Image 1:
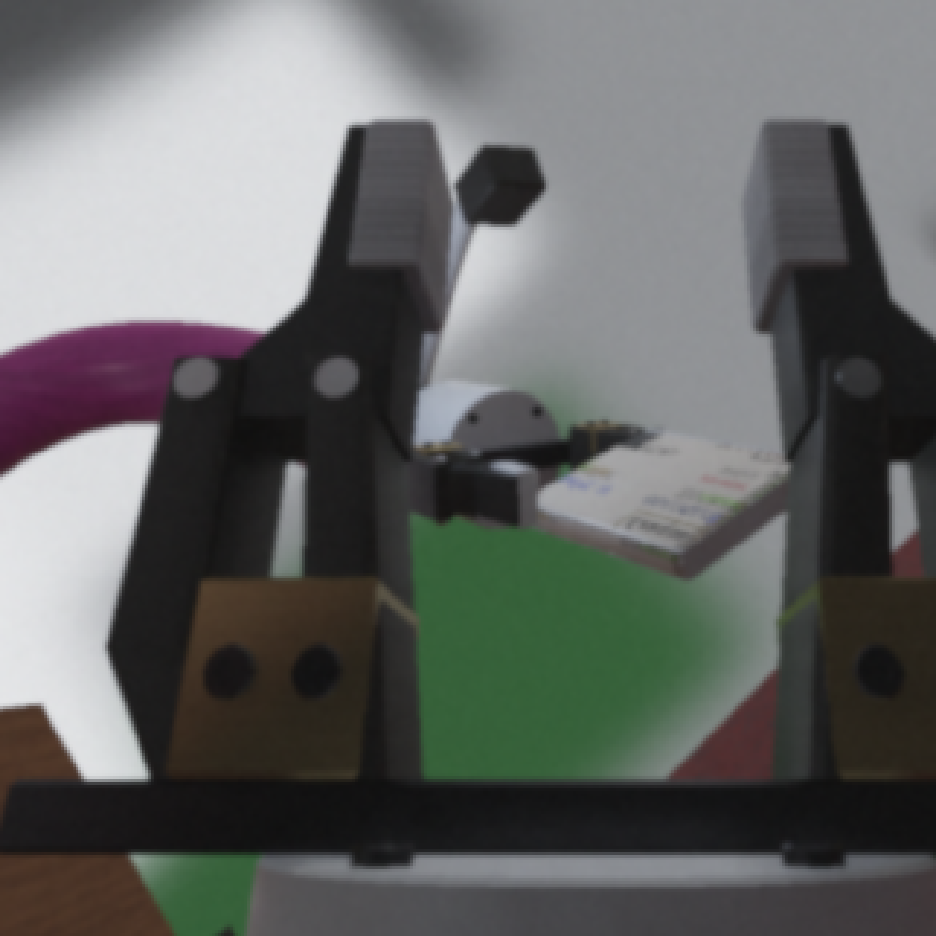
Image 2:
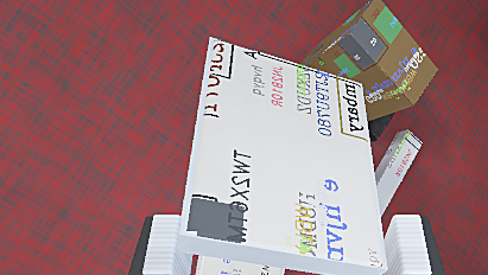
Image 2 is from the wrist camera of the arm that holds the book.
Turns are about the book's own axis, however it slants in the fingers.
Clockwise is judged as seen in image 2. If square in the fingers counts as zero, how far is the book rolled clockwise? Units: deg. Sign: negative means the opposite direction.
+19
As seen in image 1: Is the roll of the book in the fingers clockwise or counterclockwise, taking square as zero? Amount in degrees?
Counterclockwise, 19 deg
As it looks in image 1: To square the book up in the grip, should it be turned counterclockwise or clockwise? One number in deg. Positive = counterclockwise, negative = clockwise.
-19
